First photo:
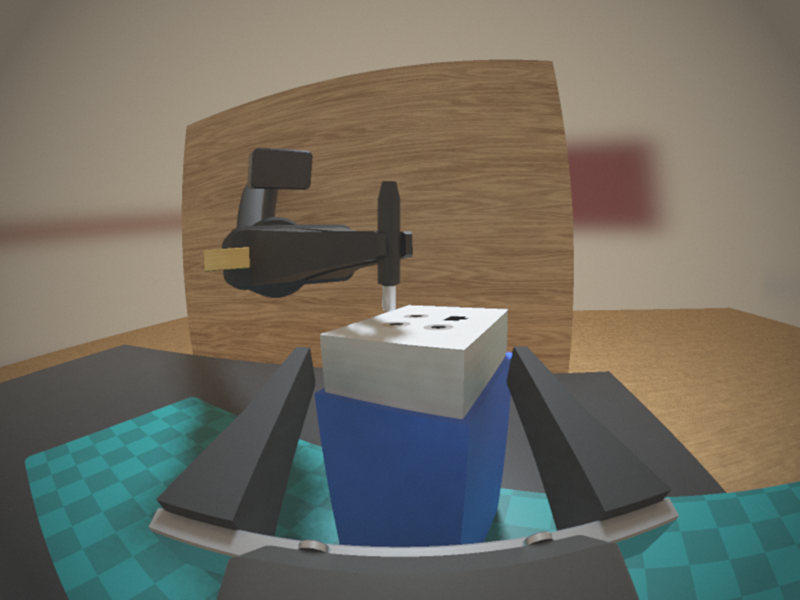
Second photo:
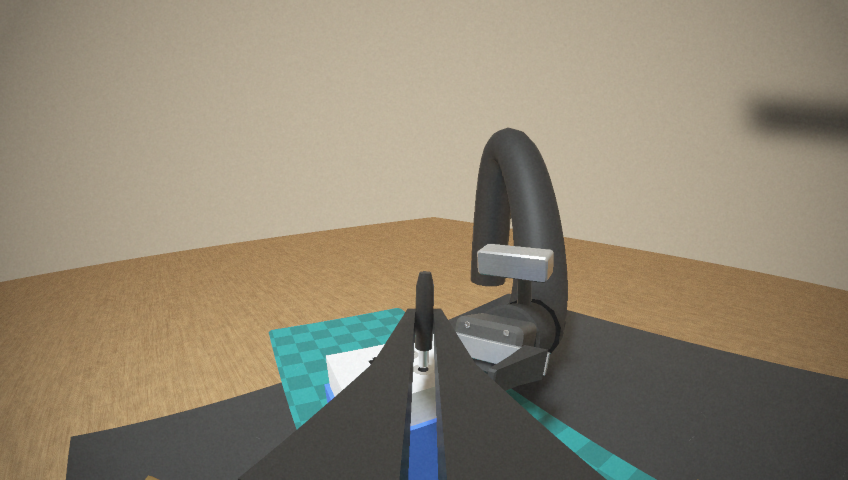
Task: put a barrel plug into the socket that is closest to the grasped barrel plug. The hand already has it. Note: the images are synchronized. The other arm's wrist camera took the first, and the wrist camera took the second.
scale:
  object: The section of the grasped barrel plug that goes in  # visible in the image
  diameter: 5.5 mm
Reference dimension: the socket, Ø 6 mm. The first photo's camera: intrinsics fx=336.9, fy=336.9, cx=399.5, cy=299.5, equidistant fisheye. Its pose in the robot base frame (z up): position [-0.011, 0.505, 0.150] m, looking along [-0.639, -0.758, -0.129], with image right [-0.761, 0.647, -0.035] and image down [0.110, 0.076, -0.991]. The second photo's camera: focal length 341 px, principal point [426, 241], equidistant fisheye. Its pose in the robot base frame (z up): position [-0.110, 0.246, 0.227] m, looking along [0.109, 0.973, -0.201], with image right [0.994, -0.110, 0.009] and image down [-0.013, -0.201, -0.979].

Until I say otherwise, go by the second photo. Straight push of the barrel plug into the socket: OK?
Not yet. Tilt the barrel plug's back end 5 degrees to the near side, pivoting on its bottom. Move the barrel plug 4.7 mm to the far side. Then push it straight in.
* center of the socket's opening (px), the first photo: [396, 324]
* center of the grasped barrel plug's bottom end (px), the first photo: [389, 310]
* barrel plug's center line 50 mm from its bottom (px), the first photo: [389, 184]
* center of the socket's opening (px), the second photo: [423, 369]
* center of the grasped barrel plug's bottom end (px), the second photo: [423, 366]
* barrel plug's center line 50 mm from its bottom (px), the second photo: [425, 274]
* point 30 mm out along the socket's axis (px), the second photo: [423, 320]
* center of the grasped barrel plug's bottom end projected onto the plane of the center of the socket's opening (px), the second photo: [423, 373]
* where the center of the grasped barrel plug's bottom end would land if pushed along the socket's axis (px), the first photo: [389, 322]
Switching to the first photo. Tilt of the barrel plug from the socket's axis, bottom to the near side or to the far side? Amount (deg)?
far side, 4 degrees
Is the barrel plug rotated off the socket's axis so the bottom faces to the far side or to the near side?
far side
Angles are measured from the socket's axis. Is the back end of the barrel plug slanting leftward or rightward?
It slants rightward.
